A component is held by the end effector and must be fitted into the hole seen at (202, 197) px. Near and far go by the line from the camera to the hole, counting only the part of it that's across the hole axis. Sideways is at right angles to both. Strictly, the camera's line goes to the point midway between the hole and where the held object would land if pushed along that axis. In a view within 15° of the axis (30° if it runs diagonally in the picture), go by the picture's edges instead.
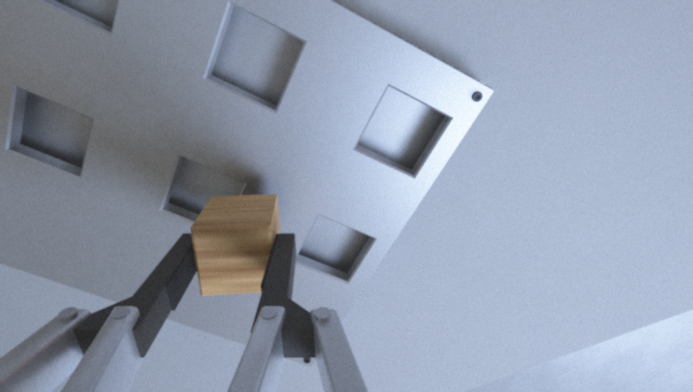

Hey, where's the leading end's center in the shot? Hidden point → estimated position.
(247,223)

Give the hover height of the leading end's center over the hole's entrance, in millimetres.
12.2 mm

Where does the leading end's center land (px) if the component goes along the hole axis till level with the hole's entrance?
(253,210)

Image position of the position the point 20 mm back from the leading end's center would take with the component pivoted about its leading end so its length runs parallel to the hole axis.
(237,248)

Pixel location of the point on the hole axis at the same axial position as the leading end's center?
(193,209)

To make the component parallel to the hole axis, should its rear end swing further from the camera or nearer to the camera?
further

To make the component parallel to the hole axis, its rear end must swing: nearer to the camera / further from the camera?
further

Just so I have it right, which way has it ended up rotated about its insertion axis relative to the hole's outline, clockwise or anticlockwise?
Anticlockwise

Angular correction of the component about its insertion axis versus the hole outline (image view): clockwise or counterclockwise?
clockwise
